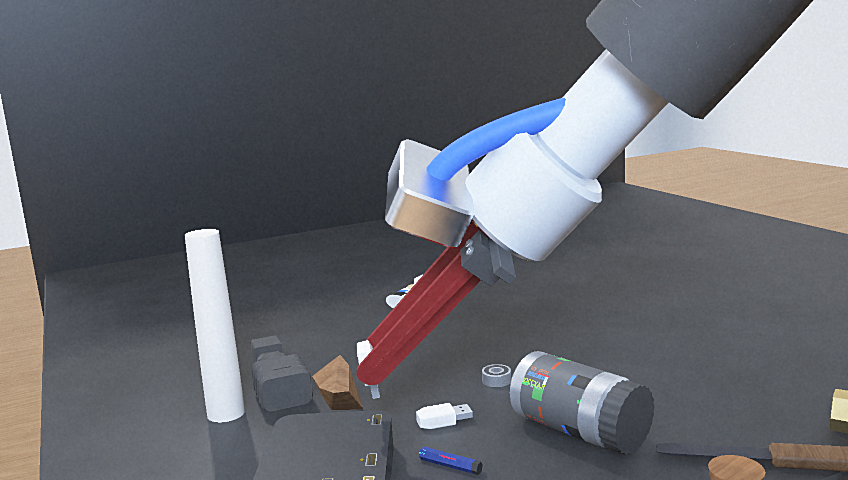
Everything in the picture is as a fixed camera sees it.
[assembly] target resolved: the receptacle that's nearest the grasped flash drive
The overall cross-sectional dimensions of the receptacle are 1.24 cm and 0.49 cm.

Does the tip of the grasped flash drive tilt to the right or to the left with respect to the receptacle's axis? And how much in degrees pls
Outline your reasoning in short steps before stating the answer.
Tip at x=375, y=392
30 mm back along its center line: x=365, y=354
If it were straight, that would be at x=371, y=347
The difference has a component of 6.6 px to the left
At about 1.64 px/mm, that's 6.6 / 1.64 = 4.0 mm
Its upper end leans asin(4.0 / 30) = 8° that way, so its tip points to the right
Answer: 8° right

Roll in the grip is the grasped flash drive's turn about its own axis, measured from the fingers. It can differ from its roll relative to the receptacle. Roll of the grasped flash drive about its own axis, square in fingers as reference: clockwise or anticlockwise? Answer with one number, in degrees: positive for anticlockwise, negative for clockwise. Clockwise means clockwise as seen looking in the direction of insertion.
+10

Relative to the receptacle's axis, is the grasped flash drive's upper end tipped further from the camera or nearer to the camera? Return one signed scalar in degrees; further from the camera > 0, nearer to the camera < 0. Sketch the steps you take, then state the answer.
Tip at x=375, y=392
30 mm back along its center line: x=365, y=354
If it were straight, that would be at x=371, y=347
The difference has a component of 4.5 px nearer to the camera
At about 0.63 px/mm, that's 4.5 / 0.63 = 7.1 mm
Its upper end leans asin(7.1 / 30) = 14° that way, so its tip points further from the camera
Answer: -14

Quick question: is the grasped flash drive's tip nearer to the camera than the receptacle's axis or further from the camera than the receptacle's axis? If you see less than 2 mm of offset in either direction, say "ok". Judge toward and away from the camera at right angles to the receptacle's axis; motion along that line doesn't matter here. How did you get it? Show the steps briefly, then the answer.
Tip at x=375, y=392, receptacle at x=376, y=419
Gap along the axis ≈ 15.5 mm
Pushed straight in, it lands at x=377, y=415
Its miss has a component of 4.5 px further from the camera
Scale that way ≈ 0.74 px/mm
Offset = 4.5 / 0.74 = 6.1 mm
Answer: further

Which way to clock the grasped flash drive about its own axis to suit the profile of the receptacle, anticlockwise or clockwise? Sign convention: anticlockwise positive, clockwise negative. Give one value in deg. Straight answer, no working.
-9
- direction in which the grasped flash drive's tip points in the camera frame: [0.17, 0.86, 0.48]
